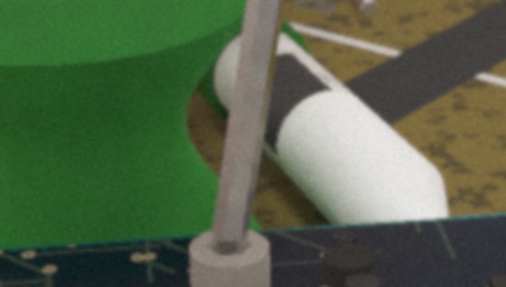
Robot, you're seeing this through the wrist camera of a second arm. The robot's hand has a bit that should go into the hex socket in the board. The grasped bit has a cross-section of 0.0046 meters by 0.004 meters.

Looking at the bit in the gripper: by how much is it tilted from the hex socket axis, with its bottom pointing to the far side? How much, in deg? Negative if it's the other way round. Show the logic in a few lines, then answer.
If it were straight, the bit would be seen about 61° from end-on
It's seen about 71° from end-on
Its upper end leans 71 - 61 = 10° to the far side, so its bottom points to the near side
Answer: -10
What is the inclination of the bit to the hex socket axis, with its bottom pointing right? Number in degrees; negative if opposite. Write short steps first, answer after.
Bottom at (229, 238)
20 mm back along its center line: (253, 84)
If it were straight, that would be at (224, 92)
The difference has a component of 29.0 px right
At about 8.24 px/mm, that's 29.0 / 8.24 = 3.5 mm
Its upper end leans asin(3.5 / 20) = 10° that way, so its bottom points left
Answer: -10
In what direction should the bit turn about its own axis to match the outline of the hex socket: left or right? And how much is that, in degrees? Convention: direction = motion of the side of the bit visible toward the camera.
Unclear from this view: probably between 10 degrees left and 18 degrees right. A closer look or another angle would help.
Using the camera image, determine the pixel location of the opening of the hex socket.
(229, 244)
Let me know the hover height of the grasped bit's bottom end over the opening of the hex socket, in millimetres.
1.0
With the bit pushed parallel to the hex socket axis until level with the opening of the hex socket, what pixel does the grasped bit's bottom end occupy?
(229, 244)
